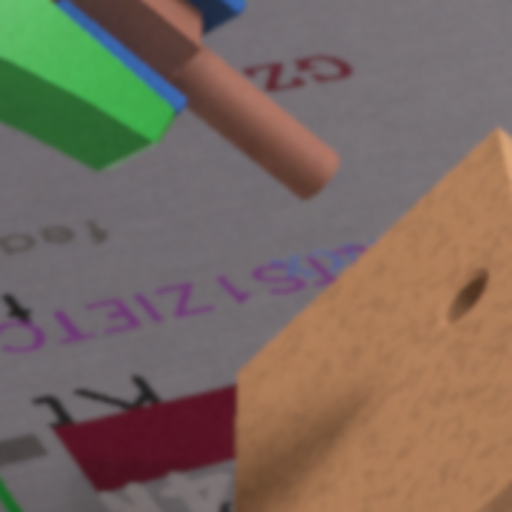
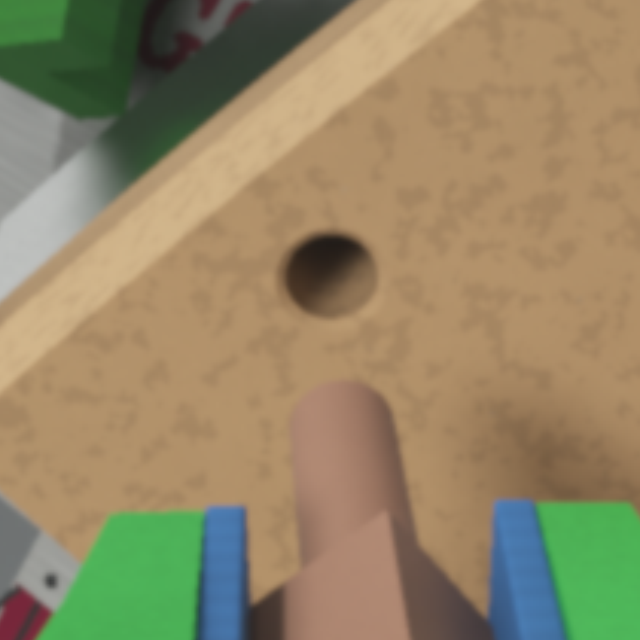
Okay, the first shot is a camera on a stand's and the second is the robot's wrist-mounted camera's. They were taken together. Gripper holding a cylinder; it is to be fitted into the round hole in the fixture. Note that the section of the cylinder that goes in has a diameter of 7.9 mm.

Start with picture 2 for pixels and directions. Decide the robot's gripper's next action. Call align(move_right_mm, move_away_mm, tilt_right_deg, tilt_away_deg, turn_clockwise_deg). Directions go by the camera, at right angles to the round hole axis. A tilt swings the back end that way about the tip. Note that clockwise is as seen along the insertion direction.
align(0.0, 0.0, -2, 1, 0)
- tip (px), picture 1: (319, 177)
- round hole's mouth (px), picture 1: (463, 296)
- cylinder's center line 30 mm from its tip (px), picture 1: (151, 41)
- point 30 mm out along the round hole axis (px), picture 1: (306, 166)
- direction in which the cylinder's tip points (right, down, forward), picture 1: [0.71, 0.58, 0.40]
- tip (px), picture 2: (342, 427)
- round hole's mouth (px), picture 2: (331, 281)
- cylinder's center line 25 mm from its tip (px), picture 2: (367, 611)
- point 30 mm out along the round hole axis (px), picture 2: (342, 442)
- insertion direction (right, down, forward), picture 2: [0.00, -0.61, 0.79]
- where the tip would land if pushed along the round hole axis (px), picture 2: (332, 281)
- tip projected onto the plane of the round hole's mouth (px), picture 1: (463, 297)
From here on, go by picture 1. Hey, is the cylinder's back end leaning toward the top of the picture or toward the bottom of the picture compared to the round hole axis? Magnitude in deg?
down, 1 deg
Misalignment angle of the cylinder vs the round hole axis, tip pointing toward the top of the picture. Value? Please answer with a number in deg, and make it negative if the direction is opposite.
1
